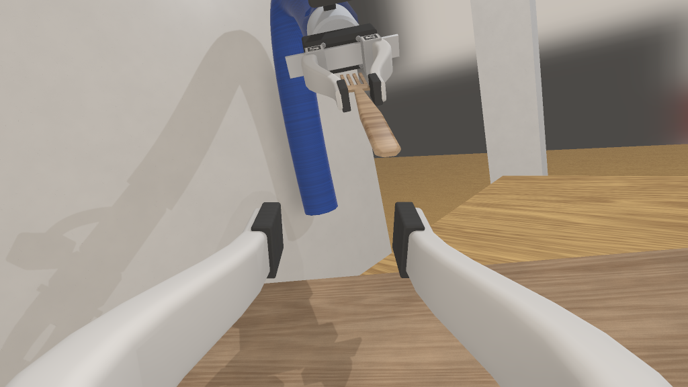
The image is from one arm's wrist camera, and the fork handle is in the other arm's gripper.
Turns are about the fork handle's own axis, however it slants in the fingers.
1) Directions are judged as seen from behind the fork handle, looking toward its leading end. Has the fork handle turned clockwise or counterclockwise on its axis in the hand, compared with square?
counterclockwise
